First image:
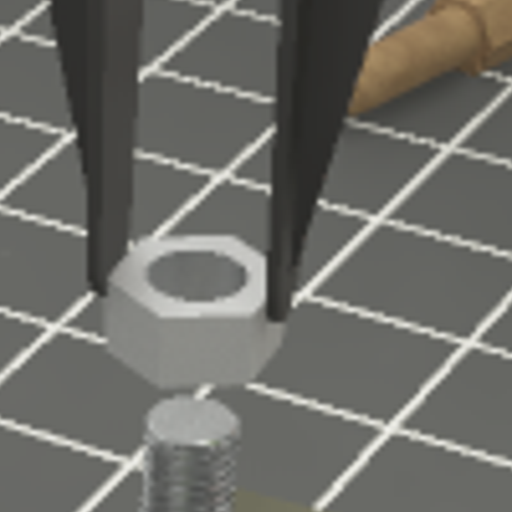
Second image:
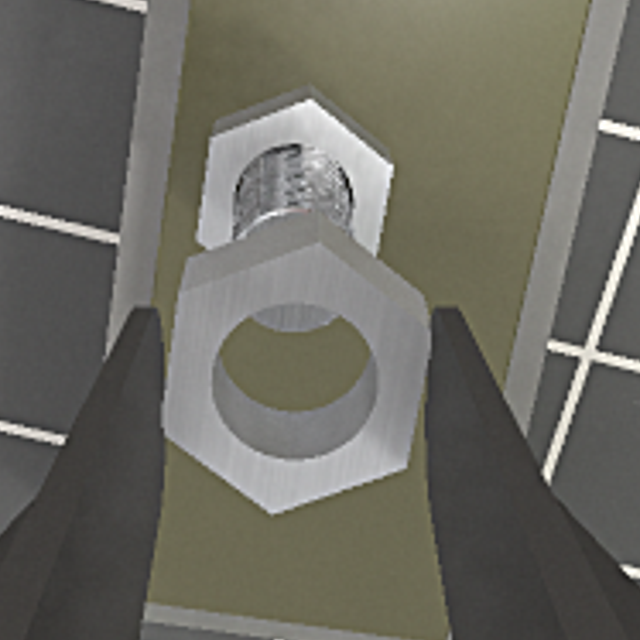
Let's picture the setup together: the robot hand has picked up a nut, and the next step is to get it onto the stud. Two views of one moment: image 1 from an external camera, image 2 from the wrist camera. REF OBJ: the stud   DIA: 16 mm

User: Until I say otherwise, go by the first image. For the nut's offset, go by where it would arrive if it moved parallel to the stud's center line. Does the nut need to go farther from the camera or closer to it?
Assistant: Farther from the camera, by 3 mm.

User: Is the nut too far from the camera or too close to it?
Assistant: Too close to the camera, by 3 mm.
